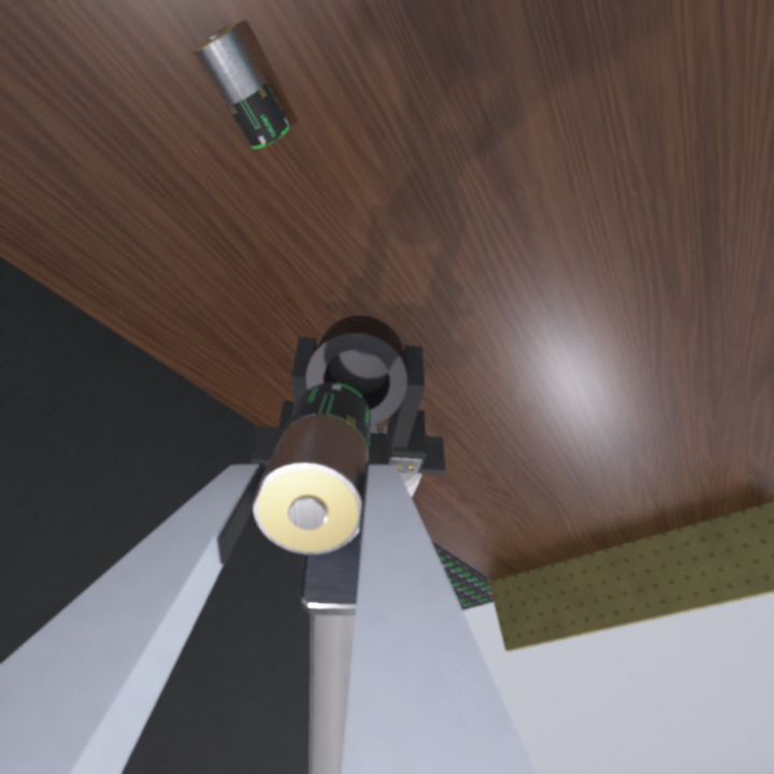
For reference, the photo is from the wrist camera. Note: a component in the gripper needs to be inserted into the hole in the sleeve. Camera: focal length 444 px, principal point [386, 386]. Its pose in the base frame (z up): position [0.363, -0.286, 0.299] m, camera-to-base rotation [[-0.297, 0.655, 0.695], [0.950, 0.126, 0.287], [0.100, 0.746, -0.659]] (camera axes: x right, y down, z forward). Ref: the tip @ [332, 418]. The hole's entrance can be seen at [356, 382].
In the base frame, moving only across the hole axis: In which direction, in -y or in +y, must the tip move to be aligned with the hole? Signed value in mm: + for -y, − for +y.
-5.5

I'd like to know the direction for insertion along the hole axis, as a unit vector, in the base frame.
[0.40, 0.22, -0.89]

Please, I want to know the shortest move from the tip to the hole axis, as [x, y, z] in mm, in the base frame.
[-3.1, 5.5, 0.0]

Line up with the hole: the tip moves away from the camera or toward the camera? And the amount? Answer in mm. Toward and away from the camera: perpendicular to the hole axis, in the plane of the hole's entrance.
toward, 2.9 mm

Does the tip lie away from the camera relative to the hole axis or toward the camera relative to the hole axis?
away

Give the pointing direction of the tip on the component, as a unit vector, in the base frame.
[0.40, 0.22, -0.89]
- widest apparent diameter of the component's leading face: 77 px
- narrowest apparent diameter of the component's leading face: 68 px
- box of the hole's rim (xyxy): [323, 350, 389, 412]
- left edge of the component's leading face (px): [294, 409]
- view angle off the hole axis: 22°
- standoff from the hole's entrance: 29.6 mm
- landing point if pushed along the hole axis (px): [341, 385]
